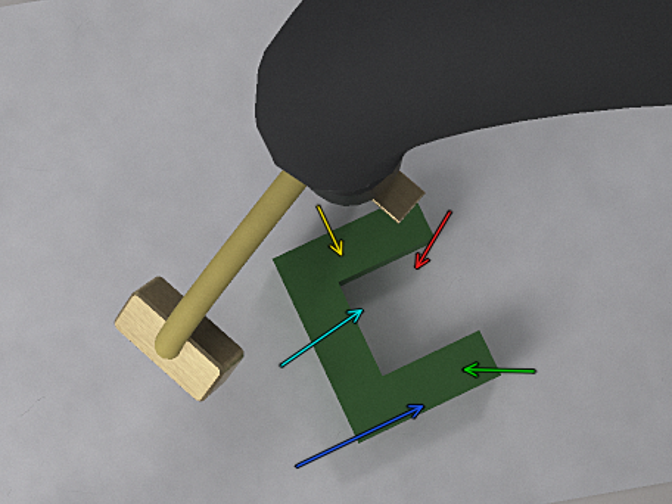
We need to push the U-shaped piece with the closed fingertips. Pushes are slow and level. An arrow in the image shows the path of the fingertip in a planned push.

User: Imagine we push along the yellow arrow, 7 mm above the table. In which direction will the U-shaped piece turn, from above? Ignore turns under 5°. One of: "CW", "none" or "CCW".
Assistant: none

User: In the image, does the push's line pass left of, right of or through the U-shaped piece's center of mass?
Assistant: Through it

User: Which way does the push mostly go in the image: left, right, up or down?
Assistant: down
